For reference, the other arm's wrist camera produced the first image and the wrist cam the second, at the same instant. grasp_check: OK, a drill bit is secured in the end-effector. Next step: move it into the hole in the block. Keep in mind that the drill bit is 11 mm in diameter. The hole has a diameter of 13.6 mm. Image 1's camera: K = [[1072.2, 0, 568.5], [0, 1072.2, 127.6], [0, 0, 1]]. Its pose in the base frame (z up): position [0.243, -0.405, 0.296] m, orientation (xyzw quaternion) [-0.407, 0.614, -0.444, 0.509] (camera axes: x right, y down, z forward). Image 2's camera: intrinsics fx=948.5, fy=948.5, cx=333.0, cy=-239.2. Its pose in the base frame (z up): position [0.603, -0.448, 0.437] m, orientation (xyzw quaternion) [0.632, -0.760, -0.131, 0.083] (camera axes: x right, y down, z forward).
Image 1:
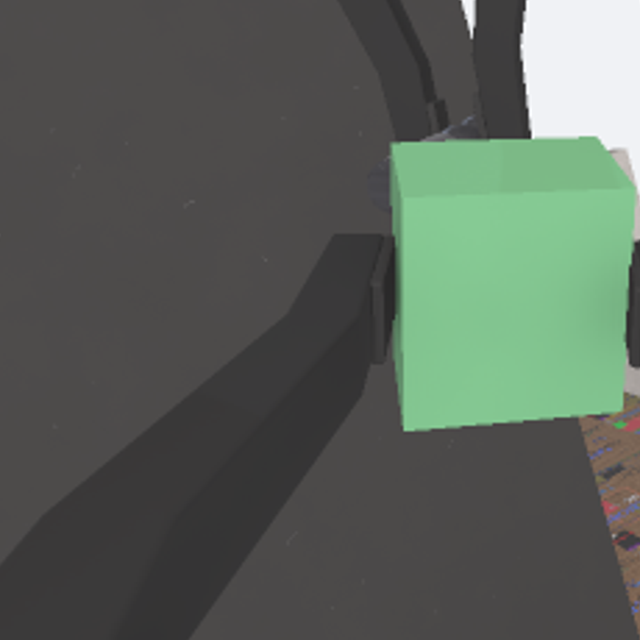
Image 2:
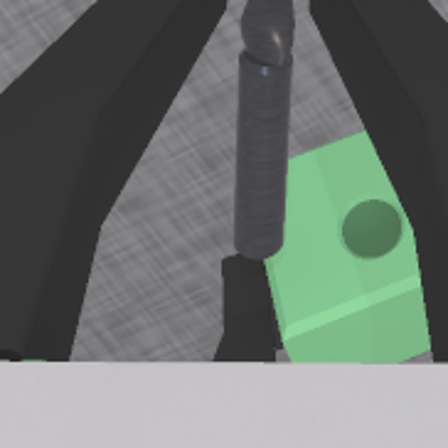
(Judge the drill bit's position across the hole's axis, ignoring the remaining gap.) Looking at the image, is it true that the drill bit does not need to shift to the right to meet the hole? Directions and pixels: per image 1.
No
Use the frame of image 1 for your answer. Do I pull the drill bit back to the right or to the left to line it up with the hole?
right
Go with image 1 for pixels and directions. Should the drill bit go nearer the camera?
No
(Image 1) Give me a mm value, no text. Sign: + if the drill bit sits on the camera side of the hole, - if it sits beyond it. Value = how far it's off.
9.2
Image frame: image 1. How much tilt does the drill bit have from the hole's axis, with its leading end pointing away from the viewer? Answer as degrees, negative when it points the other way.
-17
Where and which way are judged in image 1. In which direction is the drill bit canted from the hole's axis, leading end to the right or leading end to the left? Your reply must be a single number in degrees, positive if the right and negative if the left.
-13
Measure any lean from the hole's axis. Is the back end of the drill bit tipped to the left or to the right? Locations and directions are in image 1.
right
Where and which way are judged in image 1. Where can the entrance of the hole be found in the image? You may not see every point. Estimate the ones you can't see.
(527, 216)
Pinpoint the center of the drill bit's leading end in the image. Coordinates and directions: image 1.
(392, 186)
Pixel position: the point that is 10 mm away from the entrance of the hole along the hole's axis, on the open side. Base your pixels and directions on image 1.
(517, 196)
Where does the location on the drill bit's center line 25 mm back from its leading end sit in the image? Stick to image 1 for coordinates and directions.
(422, 168)
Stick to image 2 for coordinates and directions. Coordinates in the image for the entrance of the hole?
(371, 225)
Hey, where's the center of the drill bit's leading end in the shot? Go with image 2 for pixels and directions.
(258, 243)
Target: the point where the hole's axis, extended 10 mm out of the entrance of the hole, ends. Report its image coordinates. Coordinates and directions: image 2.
(363, 199)
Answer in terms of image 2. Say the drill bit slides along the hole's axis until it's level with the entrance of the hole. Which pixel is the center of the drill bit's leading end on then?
(271, 273)
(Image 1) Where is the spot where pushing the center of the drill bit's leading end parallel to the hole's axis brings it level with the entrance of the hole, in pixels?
(396, 211)
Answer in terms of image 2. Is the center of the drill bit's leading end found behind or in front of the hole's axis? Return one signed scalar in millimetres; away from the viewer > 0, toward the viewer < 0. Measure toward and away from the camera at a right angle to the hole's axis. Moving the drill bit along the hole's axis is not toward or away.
-0.5
